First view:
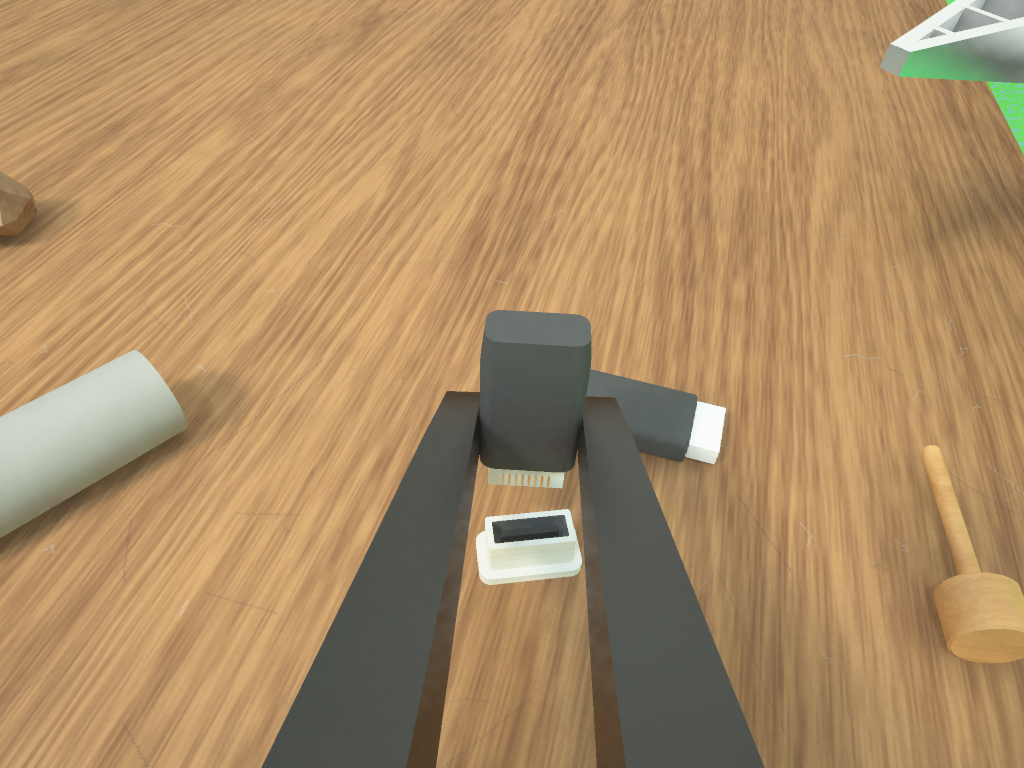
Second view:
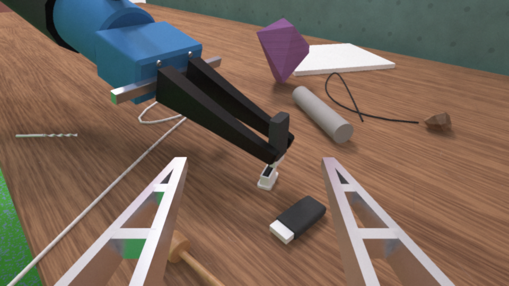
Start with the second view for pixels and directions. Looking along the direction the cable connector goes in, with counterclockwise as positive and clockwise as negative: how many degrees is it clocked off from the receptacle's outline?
-10.3°

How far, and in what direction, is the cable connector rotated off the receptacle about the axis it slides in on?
10.3 degrees clockwise

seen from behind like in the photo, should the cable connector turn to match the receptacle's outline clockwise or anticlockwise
anticlockwise

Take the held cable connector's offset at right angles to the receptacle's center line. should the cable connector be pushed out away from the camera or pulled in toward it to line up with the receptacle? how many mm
pushed out away from the camera, 1.3 mm

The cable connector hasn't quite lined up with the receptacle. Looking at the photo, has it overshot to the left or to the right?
It has overshot to the right.

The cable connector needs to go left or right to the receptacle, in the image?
Left

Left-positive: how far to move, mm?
6.1 mm
